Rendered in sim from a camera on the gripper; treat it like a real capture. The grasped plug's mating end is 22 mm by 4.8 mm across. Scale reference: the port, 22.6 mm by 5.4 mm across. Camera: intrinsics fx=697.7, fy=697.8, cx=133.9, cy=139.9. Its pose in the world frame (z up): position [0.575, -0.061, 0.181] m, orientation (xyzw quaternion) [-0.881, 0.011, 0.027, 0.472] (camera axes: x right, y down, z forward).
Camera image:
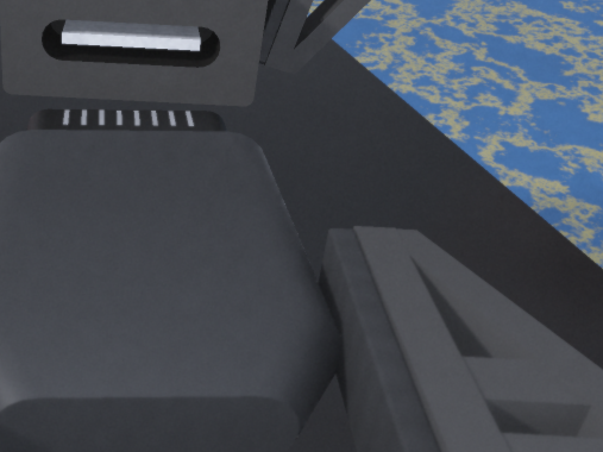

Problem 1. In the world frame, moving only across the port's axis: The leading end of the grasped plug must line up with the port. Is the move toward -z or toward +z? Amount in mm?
+z, 4.7 mm
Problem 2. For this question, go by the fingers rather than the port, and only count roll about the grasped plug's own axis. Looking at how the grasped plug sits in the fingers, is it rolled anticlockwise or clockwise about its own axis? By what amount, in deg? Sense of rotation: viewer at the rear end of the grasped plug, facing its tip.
0.0°
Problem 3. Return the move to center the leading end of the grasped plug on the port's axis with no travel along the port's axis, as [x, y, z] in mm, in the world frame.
[0.5, 0.5, 4.7]
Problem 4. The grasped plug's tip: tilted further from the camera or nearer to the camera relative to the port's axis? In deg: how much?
Further, 0.4°
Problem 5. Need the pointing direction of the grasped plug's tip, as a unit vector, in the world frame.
[-0.05, 0.99, -0.10]
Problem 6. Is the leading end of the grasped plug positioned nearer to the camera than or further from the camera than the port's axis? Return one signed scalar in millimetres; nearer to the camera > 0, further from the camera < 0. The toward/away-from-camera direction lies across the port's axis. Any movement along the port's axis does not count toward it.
-4.8
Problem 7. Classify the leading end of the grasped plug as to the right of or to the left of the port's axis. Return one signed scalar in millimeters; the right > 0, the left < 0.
0.0
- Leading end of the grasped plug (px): (127, 128)
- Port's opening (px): (131, 43)
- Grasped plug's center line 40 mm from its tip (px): (145, 424)
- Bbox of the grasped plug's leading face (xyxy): [28, 107, 225, 148]
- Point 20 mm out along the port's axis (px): (128, 112)
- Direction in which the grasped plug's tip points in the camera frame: [-0.04, -0.46, 0.88]
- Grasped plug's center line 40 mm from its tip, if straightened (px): (113, 427)
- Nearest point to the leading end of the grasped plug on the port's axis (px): (129, 89)
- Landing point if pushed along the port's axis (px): (129, 78)
